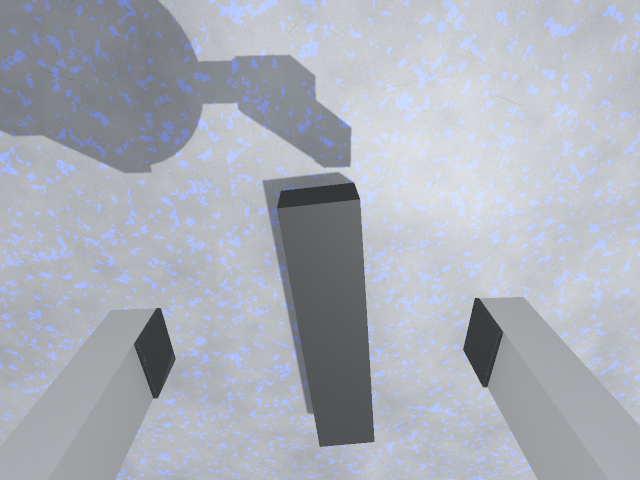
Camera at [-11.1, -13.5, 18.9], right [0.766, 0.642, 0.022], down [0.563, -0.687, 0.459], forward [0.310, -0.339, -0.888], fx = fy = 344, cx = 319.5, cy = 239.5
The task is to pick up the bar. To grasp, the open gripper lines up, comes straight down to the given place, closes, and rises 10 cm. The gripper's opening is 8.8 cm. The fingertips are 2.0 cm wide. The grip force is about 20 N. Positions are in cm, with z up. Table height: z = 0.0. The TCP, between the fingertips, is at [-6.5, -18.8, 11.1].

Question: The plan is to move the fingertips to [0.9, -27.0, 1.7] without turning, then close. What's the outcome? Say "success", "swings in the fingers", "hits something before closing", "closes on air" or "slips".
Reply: success
